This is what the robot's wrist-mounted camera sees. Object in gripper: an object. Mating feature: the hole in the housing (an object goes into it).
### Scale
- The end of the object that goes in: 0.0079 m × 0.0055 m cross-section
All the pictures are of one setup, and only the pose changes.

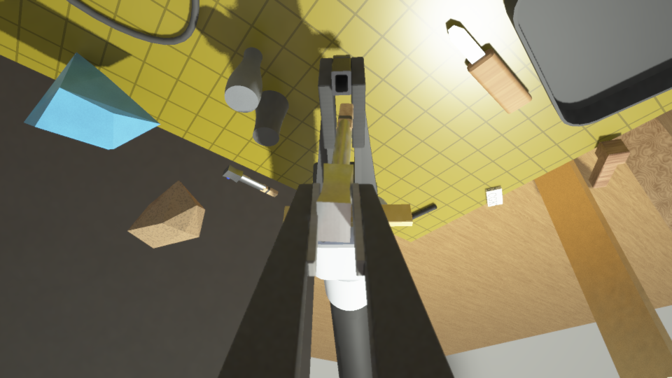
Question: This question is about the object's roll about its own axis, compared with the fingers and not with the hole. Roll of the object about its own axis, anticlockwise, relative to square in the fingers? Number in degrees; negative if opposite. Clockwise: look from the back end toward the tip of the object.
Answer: 0.0
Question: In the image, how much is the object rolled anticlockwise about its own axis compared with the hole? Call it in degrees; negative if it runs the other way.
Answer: -2.4
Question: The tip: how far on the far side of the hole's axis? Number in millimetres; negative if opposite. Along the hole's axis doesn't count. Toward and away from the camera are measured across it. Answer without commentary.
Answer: +5.5
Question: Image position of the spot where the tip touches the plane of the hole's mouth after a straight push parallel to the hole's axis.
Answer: (346, 95)

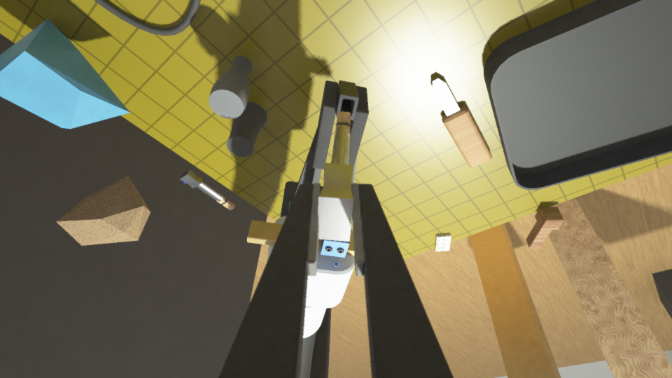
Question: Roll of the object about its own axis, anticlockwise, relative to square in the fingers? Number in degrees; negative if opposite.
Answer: -3.0
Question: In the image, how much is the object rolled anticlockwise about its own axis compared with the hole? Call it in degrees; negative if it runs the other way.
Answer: +7.3
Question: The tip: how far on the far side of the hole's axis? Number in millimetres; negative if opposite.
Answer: 0.0
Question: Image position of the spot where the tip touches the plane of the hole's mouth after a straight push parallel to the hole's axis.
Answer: (342, 108)

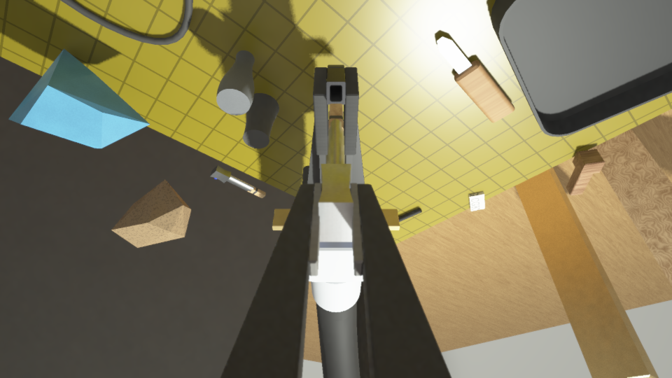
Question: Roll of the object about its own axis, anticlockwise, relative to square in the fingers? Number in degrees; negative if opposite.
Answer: 0.0
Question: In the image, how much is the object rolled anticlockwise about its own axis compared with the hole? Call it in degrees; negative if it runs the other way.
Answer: 0.0
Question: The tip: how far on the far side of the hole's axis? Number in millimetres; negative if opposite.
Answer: 0.0
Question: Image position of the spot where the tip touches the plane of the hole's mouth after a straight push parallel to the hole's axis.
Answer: (336, 93)

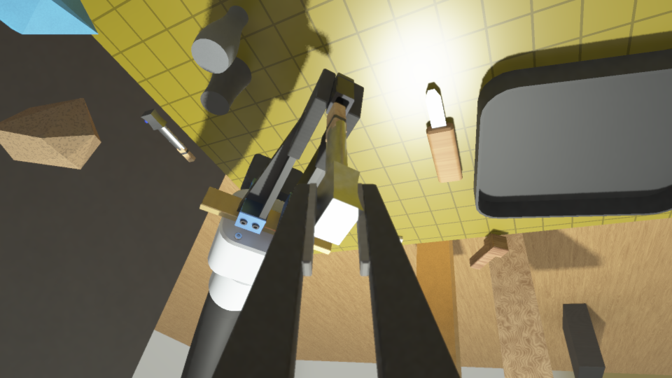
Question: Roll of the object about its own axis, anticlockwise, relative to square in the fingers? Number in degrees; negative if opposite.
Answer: -27.4
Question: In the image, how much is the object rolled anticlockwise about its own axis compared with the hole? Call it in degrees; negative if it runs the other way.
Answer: -2.0
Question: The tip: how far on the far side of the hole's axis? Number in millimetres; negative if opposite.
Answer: +0.5
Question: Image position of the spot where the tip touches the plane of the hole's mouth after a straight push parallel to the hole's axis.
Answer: (336, 107)

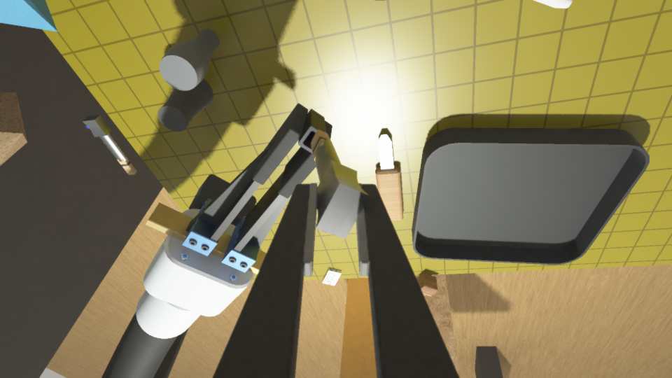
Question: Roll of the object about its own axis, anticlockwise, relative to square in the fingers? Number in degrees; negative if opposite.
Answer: -26.7
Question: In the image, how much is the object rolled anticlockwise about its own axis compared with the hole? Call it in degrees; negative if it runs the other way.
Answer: +8.4
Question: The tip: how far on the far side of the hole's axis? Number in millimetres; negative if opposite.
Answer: -4.0
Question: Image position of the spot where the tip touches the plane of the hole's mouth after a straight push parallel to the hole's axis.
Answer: (319, 132)

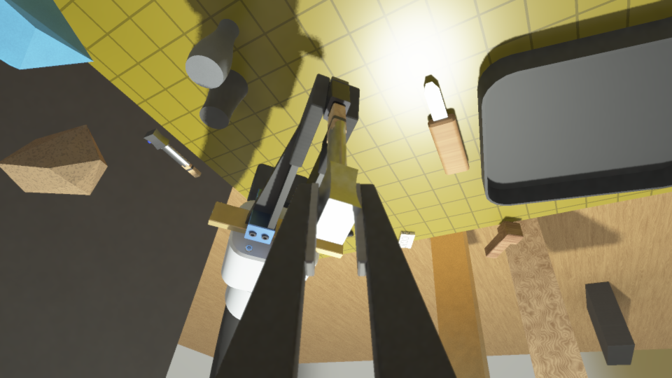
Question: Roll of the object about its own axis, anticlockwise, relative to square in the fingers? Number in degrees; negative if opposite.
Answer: -20.3
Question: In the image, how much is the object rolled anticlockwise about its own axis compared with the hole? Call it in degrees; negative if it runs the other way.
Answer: 0.0
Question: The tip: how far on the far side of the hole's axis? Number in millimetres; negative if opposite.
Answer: -0.1
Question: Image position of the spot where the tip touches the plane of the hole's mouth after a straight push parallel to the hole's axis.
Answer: (336, 110)

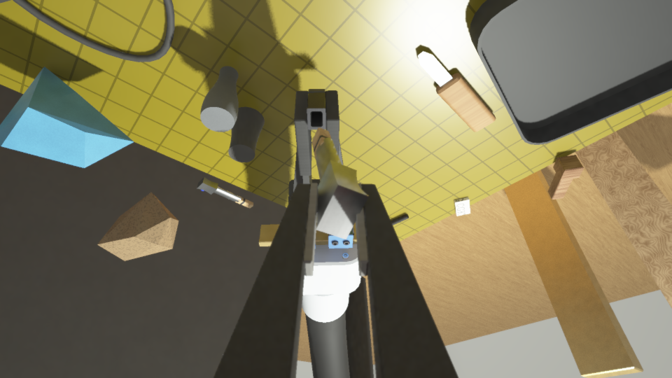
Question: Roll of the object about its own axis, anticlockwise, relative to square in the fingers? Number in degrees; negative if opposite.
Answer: -24.7
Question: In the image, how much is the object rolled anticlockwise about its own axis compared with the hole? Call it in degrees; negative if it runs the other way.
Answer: -25.6
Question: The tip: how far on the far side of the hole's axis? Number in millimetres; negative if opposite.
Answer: -0.1
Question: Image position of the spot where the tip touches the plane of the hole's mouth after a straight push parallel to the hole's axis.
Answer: (320, 119)

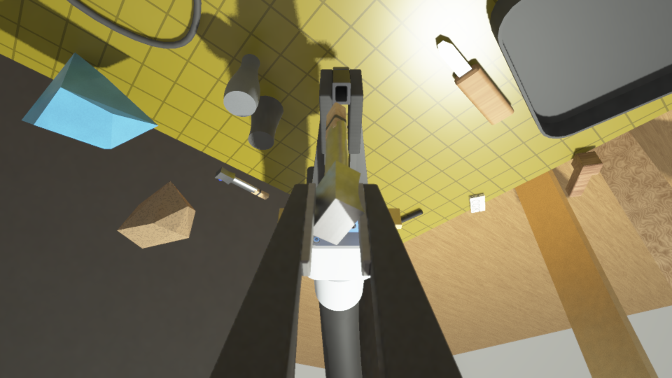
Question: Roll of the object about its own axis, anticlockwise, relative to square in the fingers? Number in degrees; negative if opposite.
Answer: -31.1
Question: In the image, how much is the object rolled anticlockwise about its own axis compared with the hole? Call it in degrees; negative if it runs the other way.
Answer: -31.1
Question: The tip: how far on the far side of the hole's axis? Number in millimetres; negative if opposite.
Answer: -2.6
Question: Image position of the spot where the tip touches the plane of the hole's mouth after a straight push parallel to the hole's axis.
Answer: (336, 88)
